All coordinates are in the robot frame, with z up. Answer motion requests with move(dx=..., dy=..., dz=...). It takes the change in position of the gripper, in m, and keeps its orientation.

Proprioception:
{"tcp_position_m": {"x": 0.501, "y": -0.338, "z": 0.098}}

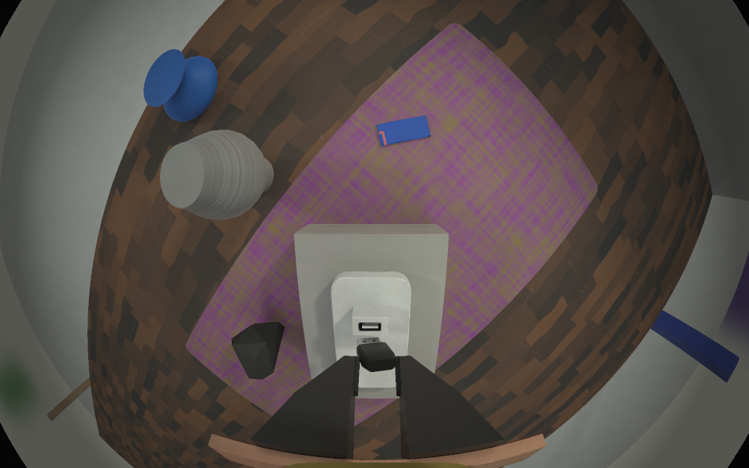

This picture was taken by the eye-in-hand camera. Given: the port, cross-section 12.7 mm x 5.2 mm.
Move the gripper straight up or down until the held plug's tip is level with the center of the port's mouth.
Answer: move(dx=0.000, dy=0.000, dz=-0.012)
